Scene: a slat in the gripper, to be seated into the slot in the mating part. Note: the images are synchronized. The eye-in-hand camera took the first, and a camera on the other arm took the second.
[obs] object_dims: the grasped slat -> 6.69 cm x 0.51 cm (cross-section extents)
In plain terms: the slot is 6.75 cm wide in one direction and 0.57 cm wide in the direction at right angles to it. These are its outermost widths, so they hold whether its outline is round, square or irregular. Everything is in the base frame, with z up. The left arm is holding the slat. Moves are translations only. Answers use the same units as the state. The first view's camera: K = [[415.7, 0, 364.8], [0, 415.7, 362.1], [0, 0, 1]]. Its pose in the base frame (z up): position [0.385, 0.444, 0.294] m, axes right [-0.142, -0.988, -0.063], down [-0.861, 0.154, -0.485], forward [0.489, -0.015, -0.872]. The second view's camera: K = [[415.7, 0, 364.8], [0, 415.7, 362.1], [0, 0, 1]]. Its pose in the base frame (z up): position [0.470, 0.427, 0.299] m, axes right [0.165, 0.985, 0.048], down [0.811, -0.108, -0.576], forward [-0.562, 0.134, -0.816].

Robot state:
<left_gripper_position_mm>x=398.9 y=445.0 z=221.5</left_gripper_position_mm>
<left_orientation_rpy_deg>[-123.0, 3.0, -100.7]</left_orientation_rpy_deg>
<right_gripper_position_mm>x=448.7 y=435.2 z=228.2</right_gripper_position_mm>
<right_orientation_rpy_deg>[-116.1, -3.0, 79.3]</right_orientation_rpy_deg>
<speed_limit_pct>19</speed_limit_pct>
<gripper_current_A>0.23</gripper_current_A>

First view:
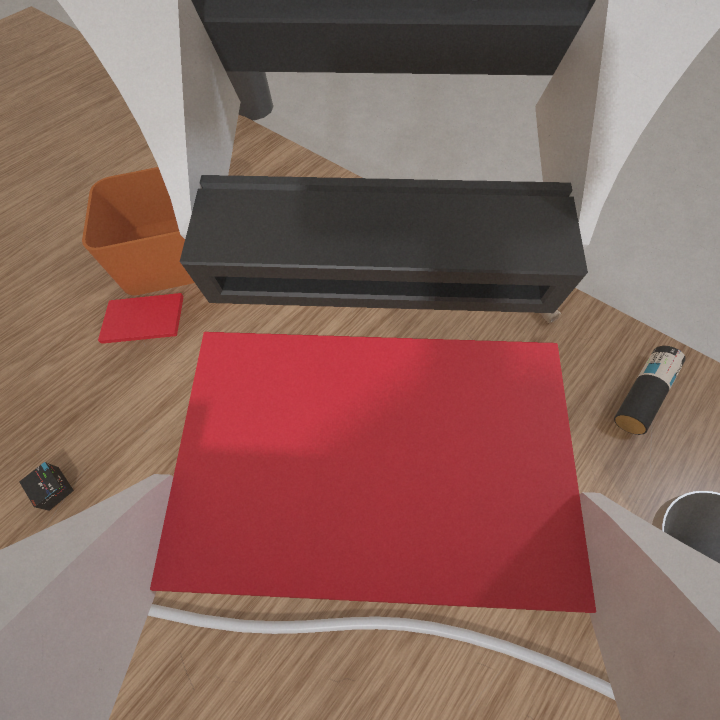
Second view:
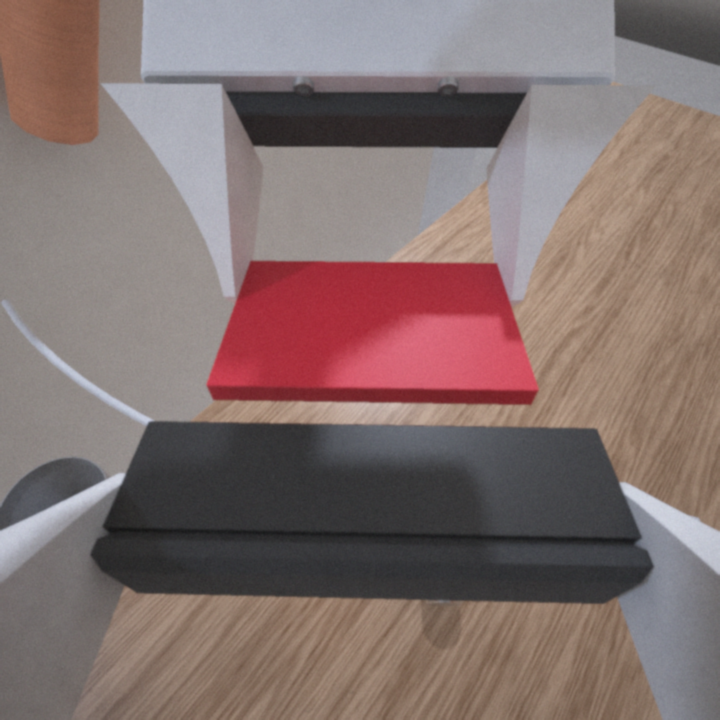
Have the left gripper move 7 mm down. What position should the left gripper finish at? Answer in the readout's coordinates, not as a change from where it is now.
x=398.9 y=445.0 z=214.5
